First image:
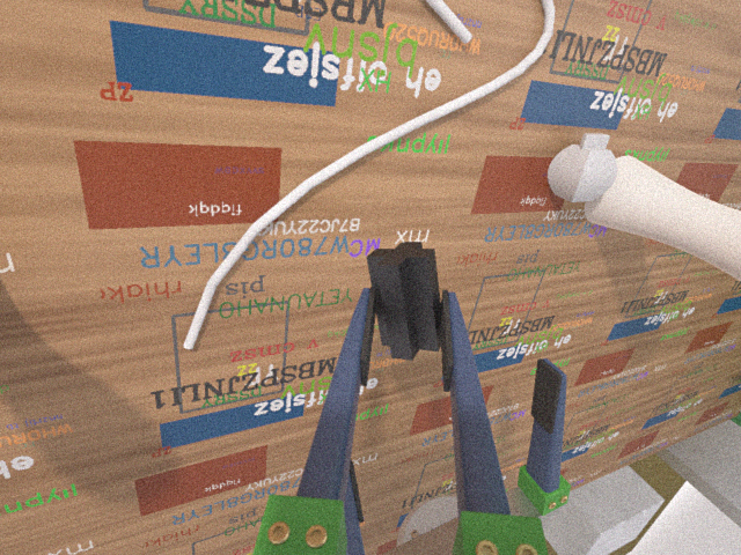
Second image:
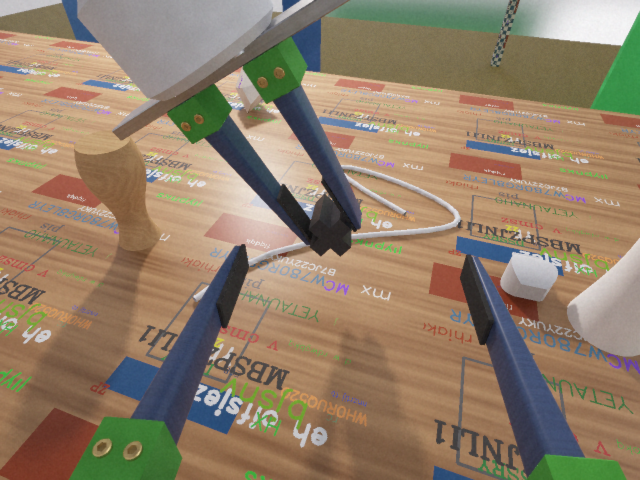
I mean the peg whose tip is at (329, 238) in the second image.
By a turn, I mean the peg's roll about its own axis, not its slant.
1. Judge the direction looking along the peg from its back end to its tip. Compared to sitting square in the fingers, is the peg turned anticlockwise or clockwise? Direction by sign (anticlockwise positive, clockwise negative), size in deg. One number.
-21
